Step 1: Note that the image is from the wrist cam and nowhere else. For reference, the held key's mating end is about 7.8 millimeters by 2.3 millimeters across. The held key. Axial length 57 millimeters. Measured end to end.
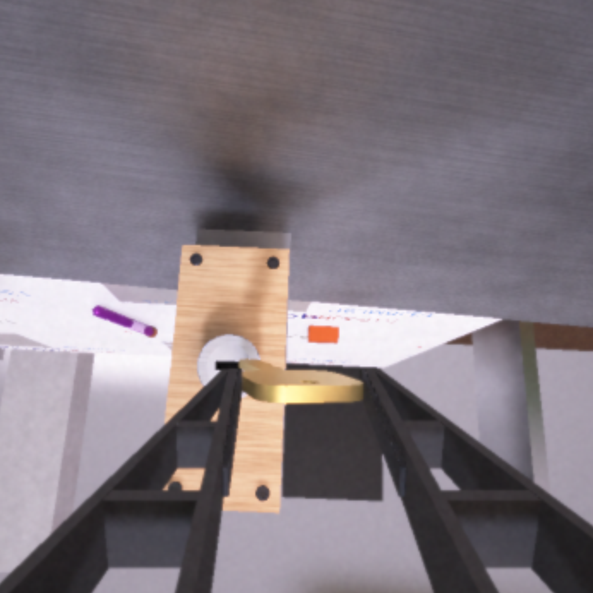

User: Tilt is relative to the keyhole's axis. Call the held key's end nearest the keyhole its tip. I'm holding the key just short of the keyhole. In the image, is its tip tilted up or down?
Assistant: Up
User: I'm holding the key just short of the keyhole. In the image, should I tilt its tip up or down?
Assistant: Down
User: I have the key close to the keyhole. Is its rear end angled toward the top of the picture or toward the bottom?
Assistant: Bottom
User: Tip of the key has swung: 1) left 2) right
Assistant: 1
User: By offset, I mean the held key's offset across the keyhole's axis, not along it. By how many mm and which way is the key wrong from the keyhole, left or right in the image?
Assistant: 6.4 mm right
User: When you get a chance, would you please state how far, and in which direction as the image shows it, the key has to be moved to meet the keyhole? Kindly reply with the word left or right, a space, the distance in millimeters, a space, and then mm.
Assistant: left 6.4 mm
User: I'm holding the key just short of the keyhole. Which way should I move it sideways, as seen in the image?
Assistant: Left.
